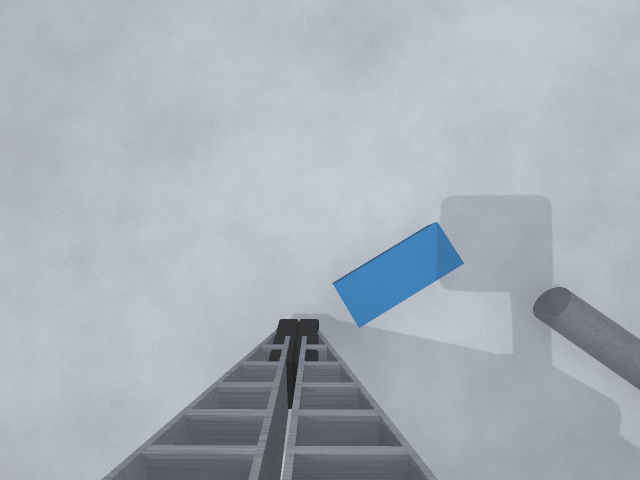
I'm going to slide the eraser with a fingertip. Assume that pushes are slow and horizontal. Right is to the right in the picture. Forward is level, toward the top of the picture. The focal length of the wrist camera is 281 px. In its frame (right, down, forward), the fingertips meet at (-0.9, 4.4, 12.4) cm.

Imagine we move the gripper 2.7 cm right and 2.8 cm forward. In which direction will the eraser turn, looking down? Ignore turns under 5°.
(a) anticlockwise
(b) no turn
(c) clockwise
c

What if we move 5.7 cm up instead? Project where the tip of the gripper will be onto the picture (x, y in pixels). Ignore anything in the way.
(280, 401)

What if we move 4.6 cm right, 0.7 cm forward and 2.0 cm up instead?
(418, 333)
